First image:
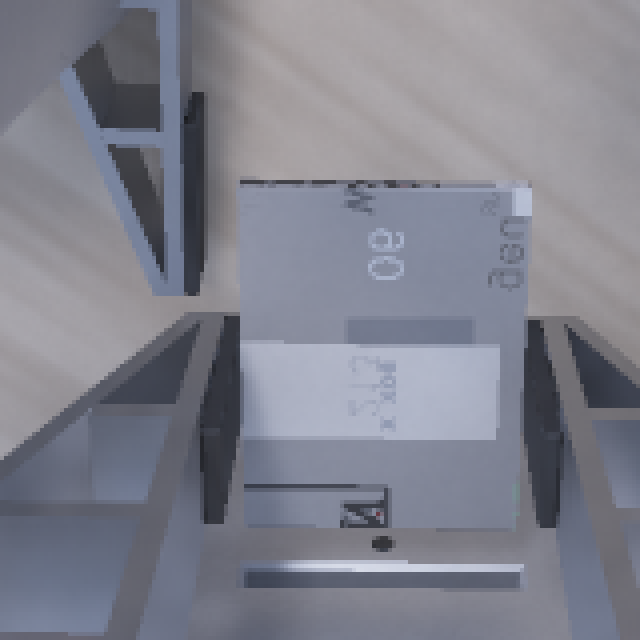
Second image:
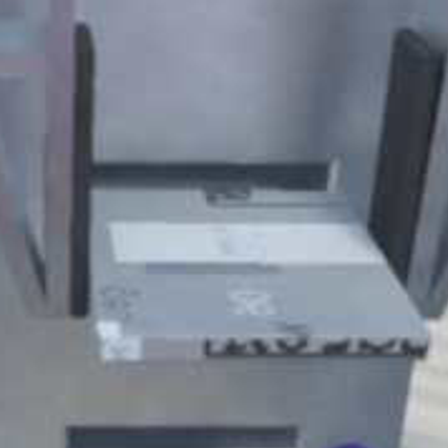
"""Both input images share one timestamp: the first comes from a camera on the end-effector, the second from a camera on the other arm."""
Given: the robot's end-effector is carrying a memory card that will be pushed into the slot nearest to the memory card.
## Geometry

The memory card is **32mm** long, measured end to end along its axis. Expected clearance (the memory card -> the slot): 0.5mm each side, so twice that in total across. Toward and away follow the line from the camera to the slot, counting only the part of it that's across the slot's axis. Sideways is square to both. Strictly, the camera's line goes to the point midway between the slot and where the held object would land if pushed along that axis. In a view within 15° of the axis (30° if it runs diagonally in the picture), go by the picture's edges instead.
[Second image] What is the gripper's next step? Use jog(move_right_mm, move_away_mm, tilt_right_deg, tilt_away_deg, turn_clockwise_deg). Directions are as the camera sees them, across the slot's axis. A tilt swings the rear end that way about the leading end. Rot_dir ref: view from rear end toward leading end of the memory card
jog(-0.1, -0.3, 0, 0, 0)
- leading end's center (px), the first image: [380, 523]
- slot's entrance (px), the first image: [382, 575]
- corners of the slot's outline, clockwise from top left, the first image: [245, 564], [519, 567], [522, 586], [242, 583]
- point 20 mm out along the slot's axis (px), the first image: [385, 375]
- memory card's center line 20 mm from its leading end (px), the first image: [383, 318]
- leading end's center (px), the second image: [210, 200]
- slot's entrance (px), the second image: [201, 180]
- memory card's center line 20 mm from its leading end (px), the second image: [241, 284]
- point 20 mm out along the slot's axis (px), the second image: [230, 256]
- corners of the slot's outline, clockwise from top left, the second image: [70, 163], [332, 165], [328, 196], [70, 194]
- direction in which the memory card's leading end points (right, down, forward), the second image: [-0.05, -0.53, 0.84]
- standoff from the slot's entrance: 5 mm
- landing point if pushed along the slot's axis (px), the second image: [203, 182]
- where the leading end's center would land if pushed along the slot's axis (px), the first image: [380, 574]
